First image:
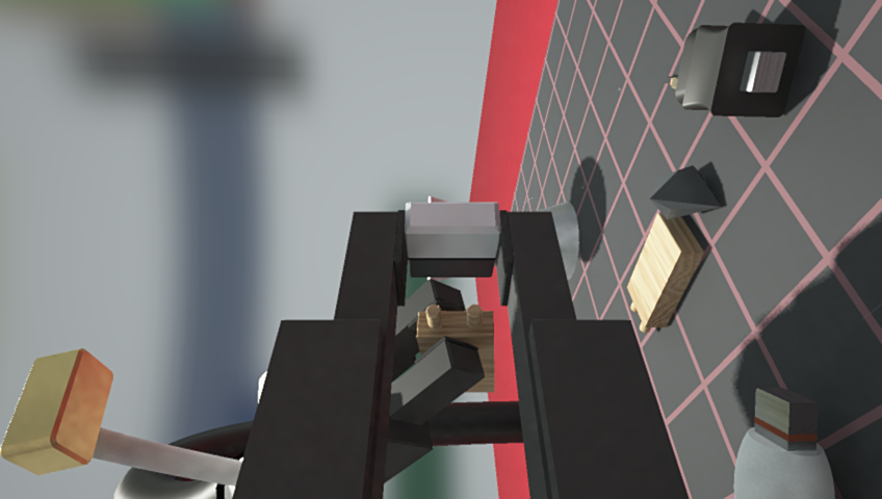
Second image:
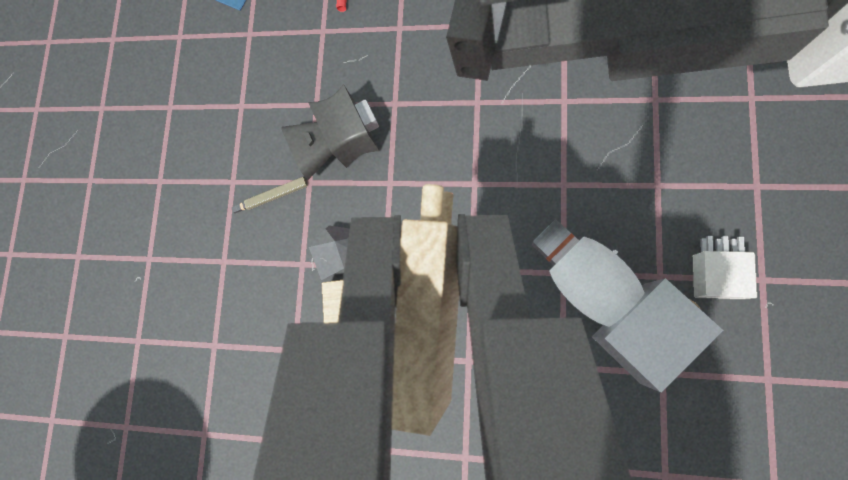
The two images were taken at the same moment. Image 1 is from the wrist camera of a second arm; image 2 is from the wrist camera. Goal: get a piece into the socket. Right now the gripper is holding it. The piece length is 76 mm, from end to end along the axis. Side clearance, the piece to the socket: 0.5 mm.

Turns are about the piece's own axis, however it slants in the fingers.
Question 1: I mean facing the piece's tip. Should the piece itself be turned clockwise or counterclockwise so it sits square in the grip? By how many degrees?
Counterclockwise, 14°
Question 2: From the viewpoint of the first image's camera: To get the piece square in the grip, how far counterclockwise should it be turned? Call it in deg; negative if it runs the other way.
14
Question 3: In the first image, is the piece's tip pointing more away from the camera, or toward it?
Toward
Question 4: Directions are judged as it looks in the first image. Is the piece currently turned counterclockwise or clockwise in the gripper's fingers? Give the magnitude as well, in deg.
Clockwise, 14°
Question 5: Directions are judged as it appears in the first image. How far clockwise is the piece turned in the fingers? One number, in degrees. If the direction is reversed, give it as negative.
14
